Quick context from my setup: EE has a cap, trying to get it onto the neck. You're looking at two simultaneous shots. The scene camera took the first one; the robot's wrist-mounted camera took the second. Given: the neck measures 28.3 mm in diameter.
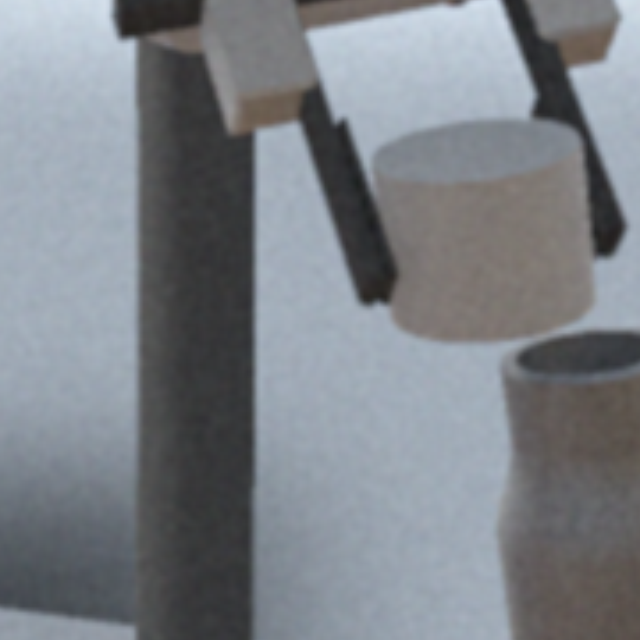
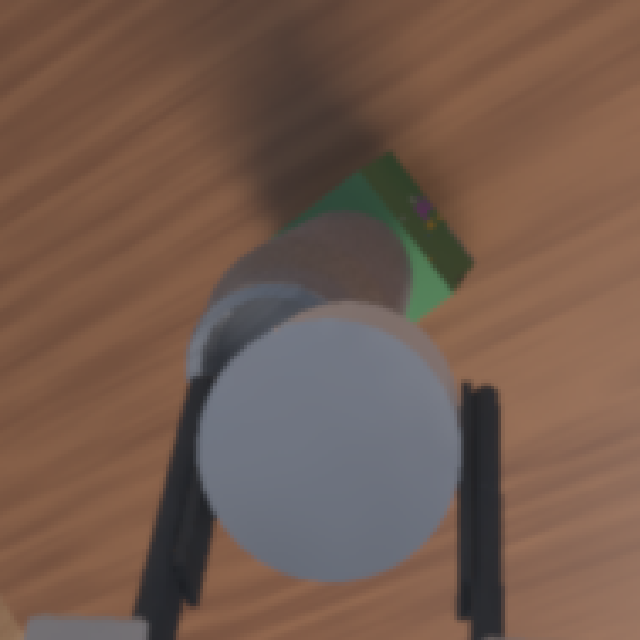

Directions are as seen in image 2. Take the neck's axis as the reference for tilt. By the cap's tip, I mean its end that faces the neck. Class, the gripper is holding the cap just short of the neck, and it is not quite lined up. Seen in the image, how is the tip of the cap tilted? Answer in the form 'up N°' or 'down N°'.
down 4°

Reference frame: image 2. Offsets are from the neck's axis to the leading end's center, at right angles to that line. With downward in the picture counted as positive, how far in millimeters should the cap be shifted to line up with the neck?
-4.1 mm

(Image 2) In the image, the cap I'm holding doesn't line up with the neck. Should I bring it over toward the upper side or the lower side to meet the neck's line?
upper

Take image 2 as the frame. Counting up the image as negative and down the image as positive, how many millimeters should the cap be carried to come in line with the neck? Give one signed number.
-4.1 mm

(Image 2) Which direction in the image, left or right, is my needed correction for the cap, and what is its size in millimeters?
Left, 13.2 mm
